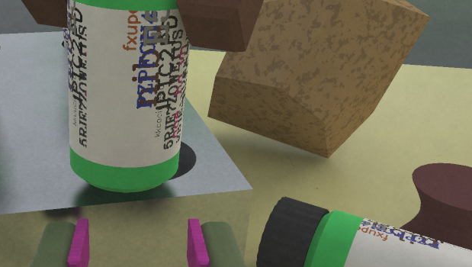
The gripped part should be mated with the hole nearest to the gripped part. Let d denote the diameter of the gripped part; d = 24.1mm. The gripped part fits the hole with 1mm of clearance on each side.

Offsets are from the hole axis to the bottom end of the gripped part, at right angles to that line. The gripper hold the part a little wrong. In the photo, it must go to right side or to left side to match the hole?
Right side
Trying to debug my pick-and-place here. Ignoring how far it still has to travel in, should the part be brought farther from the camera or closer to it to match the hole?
Farther
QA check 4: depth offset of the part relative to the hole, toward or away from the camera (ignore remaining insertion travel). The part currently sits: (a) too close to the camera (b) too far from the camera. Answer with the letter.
a
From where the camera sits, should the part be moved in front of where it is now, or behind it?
behind
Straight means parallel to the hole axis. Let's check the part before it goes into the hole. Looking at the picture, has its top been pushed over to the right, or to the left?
Right
